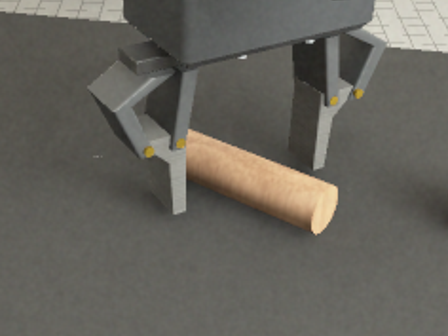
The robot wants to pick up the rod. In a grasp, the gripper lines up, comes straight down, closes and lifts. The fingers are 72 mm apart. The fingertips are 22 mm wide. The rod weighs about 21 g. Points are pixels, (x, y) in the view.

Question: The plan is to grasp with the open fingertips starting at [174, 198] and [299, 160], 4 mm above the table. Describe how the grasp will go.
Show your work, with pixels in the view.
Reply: Way in: clear.
The fingers overlap it by 19 mm from their tips.
Width at the pads: 30 mm
Once gripped, the pads press on it head-on.
Weight: about 21 g
Center of mass: [248, 178], 12 mm horizontally from the middle of where it's gripped
The pads can hold that.
Answer: It's held firmly, and lifts cleanly.
